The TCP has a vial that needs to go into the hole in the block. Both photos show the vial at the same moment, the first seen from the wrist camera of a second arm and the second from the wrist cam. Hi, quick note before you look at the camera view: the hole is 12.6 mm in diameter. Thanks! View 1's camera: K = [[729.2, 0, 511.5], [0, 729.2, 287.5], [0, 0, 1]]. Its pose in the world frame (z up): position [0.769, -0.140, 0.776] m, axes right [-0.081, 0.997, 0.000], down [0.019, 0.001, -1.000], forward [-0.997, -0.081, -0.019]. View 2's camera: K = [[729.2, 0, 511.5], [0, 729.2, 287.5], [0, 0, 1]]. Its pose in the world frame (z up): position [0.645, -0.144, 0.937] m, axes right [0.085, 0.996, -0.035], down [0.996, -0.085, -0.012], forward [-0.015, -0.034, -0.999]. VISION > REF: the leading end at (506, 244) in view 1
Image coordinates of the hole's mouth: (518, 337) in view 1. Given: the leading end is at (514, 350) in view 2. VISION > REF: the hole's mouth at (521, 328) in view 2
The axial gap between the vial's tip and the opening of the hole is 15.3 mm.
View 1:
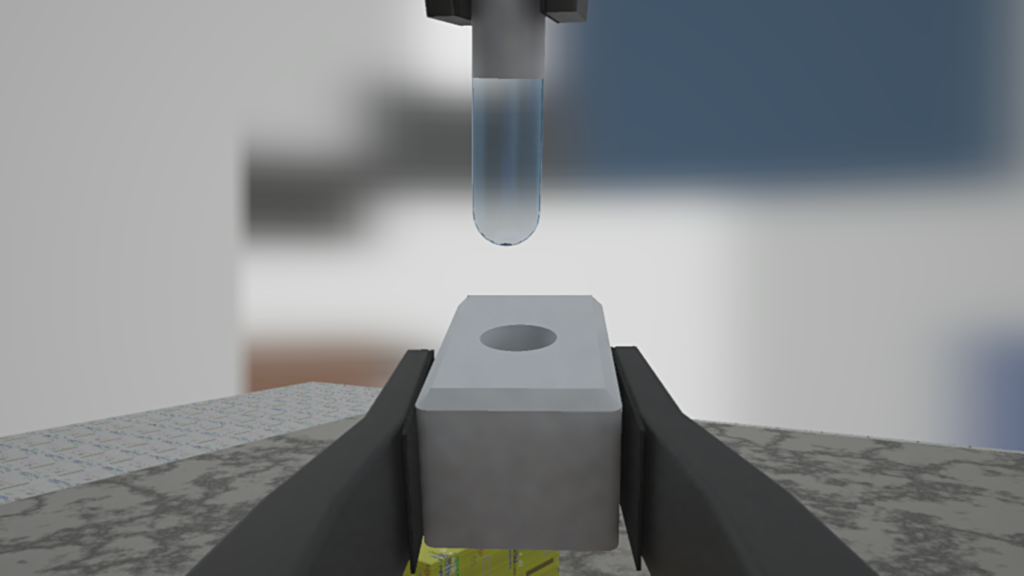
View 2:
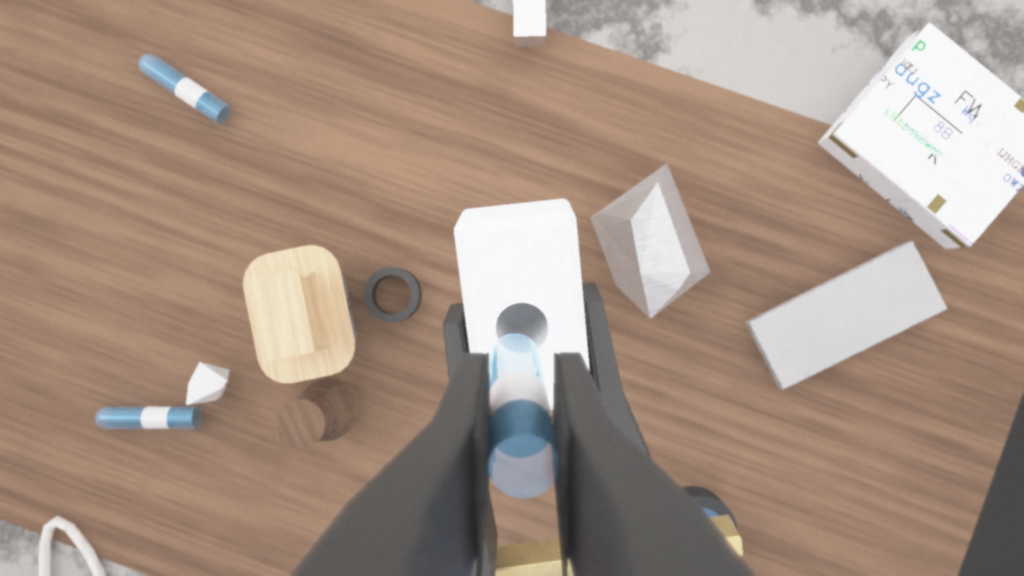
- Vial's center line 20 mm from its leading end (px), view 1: (507, 113)
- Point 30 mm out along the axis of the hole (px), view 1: (514, 149)
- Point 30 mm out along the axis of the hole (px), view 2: (522, 374)
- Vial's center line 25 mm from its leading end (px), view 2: (518, 398)
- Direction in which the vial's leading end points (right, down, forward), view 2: [-0.02, -0.26, 0.96]
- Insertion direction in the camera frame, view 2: [0.01, -0.25, 0.97]
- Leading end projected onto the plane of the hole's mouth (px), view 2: (515, 328)
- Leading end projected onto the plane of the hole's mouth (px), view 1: (508, 337)

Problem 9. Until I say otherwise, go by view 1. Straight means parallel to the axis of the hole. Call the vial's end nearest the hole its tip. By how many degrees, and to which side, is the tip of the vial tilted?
1.9° to the left

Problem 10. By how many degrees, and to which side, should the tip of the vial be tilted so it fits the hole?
1.9° to the right

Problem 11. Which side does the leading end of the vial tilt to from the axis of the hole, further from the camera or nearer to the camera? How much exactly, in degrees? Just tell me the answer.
1.1 degrees further

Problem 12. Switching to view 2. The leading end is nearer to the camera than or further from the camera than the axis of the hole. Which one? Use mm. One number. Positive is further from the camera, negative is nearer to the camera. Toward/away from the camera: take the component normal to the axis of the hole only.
0.2

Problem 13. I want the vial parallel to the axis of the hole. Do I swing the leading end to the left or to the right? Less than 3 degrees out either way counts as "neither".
neither

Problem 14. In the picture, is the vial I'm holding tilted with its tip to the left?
Yes
